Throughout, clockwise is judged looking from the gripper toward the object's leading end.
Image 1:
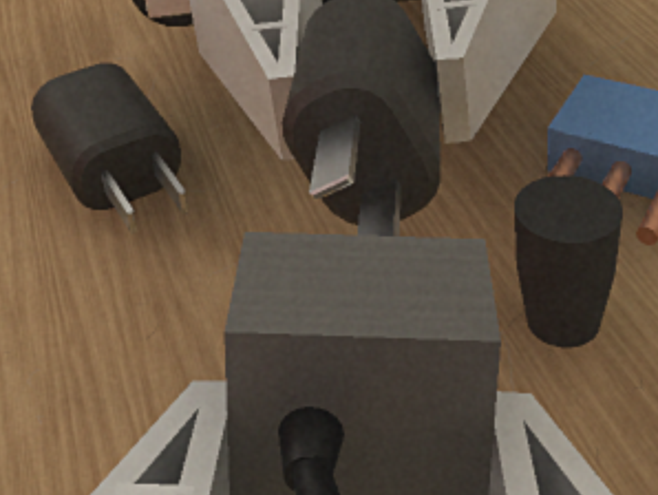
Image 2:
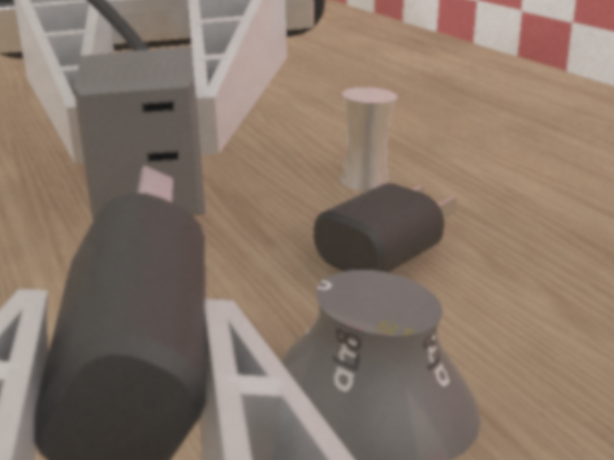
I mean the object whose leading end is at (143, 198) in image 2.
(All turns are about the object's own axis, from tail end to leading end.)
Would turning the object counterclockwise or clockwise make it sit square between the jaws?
Counterclockwise
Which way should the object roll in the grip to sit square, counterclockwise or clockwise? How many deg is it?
Counterclockwise, 22.9 degrees
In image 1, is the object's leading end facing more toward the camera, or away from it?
Toward
